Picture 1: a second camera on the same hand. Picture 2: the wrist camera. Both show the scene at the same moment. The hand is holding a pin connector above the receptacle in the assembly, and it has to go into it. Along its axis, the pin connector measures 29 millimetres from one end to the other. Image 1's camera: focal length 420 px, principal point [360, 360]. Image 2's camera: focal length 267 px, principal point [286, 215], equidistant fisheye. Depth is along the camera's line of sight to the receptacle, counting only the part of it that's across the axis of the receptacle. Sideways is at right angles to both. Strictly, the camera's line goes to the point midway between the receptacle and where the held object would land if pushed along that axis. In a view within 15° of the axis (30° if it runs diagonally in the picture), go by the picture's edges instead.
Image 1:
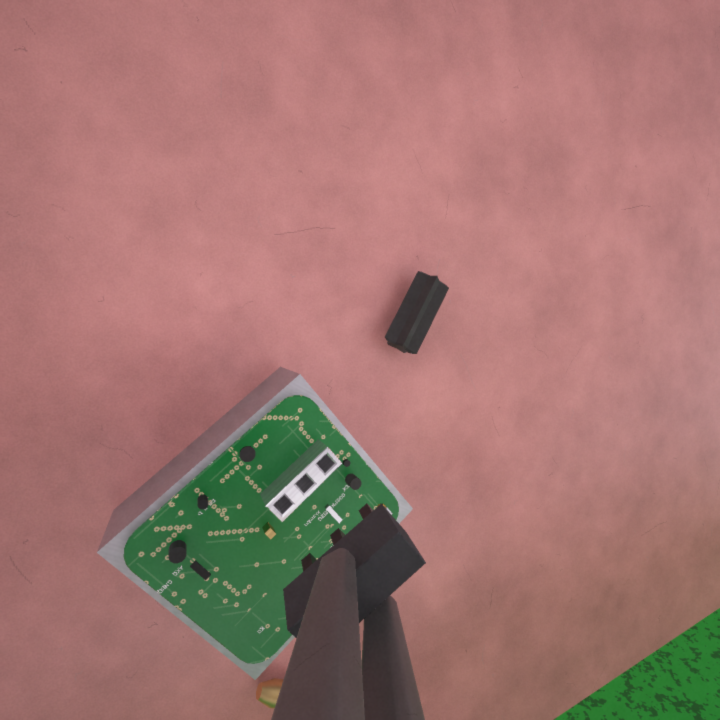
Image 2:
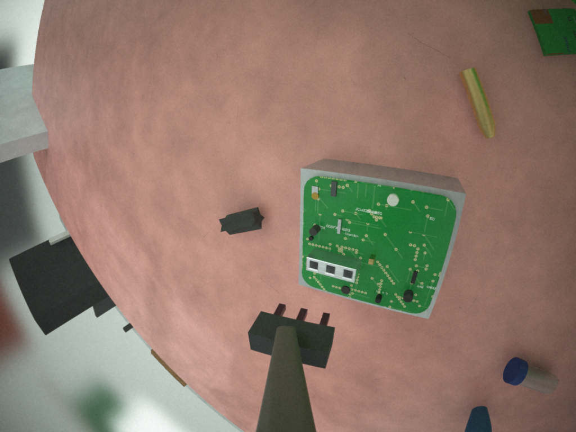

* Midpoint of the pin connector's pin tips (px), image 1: [337, 534]
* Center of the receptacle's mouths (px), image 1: [305, 484]
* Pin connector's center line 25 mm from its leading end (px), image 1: [355, 586]
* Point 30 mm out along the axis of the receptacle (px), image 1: [327, 512]
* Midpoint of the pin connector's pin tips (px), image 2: [304, 310]
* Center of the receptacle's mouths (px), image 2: [329, 270]
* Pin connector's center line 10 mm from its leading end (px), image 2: [298, 324]
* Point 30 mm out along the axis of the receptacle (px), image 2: [311, 296]
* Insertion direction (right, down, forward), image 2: [0.48, -0.33, 0.81]
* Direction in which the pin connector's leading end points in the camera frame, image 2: [0.33, -0.39, 0.86]
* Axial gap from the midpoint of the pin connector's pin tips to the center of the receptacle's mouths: 43 mm
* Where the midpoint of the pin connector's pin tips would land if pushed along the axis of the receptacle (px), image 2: [332, 270]
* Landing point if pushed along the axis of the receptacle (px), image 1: [302, 488]
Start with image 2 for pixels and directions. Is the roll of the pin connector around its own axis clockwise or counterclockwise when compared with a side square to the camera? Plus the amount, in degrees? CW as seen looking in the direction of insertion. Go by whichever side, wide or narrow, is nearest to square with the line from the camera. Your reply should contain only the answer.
Counterclockwise, 14.4°
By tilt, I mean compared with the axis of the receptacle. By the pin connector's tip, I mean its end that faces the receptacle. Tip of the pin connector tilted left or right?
Left
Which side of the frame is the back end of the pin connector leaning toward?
Right
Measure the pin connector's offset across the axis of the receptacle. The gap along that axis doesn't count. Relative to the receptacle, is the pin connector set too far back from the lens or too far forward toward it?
Too far forward toward the lens, 1 mm.
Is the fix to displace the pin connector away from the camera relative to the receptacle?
Yes
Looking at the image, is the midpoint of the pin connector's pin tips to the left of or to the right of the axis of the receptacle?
Right
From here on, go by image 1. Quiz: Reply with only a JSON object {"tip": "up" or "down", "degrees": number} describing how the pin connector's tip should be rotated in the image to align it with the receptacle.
{"tip": "down", "degrees": 4.9}
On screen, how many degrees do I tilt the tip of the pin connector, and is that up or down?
4.9°, down
